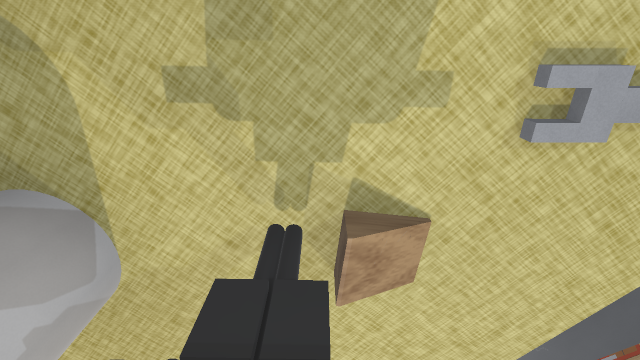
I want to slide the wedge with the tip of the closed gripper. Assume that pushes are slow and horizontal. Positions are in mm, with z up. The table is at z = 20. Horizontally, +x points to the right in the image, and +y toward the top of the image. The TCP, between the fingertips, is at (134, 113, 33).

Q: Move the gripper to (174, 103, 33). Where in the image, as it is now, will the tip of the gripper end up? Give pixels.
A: (368, 250)

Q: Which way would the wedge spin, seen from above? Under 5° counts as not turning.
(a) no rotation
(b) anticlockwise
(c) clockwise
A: c

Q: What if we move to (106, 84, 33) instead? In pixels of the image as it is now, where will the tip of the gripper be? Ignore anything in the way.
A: (232, 281)

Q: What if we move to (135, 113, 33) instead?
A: (288, 232)

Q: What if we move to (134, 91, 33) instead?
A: (287, 270)

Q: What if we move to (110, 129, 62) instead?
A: (208, 240)

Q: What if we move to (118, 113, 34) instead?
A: (250, 233)

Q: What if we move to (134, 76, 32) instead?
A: (288, 292)
